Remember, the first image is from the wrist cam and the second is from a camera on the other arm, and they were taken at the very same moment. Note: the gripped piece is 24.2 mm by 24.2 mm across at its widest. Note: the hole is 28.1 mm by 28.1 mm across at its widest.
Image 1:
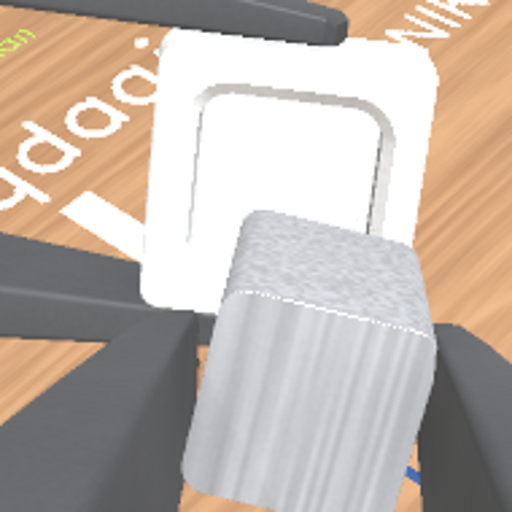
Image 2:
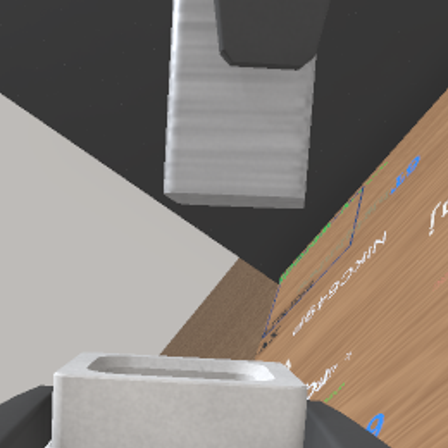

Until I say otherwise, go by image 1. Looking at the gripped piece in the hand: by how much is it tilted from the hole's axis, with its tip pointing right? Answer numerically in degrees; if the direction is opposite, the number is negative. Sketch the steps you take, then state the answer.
Tip at (313,311)
30 mm back along its center line: (309,390)
If it were straight, that would be at (309,390)
The difference has a component of 0.0 px right
At about 8.77 px/mm, that's 0.0 / 8.77 = 0.0 mm
Its rear end leans asin(0.0 / 30) = 0° that way
So: 0
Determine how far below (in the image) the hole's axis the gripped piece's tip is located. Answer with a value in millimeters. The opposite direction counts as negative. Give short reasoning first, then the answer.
Tip at (313,311), hole at (282,195)
Gap along the axis ≈ 30.0 mm
Pushed straight in, it lands at (316,253)
Its miss has a component of 57.5 px down in the image
Scale that way ≈ 6.36 px/mm
Offset = 57.5 / 6.36 = 9.0 mm
So: 9.0
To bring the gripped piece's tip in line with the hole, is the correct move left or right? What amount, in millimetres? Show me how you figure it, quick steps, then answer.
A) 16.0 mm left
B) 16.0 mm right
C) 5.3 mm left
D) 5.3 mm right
Tip at (313,311), hole at (282,195)
Gap along the axis ≈ 30.0 mm
Pushed straight in, it lands at (316,253)
Its miss has a component of 34.5 px right
Scale that way ≈ 6.51 px/mm
Offset = 34.5 / 6.51 = 5.3 mm
So: C
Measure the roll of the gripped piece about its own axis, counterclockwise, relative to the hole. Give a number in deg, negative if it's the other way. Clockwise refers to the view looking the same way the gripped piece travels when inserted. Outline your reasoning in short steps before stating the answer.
Across its tip, its midline runs from (225,289) to (400,332)
Matched to the hole, that would run from (223,300) to (402,322)
So it's rolled about 7° clockwise
So: -7
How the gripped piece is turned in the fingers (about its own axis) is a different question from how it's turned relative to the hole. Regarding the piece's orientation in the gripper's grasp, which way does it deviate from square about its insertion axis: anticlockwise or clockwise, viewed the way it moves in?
Clockwise
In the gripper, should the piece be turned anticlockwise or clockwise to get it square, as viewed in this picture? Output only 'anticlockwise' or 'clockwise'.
anticlockwise
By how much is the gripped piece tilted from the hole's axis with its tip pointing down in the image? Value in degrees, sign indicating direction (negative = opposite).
0
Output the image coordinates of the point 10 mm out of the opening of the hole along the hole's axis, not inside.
(279,210)
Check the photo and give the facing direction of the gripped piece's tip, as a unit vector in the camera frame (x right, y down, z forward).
[0.05, -0.34, 0.94]
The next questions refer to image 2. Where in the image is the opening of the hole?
(181,367)
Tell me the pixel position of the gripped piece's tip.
(236,201)
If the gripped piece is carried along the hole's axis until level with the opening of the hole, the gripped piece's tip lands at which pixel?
(225,366)
